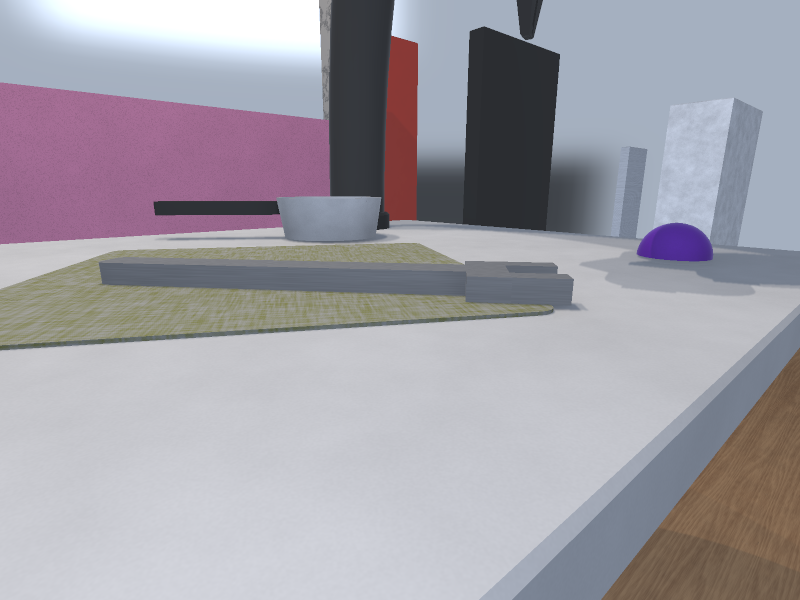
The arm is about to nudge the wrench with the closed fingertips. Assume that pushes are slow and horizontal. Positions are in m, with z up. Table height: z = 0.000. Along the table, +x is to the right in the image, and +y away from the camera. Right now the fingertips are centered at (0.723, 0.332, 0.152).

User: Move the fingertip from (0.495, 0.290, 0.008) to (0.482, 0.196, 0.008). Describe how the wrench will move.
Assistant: It slides, and turns counterclockwise by about 25° (seen from above).
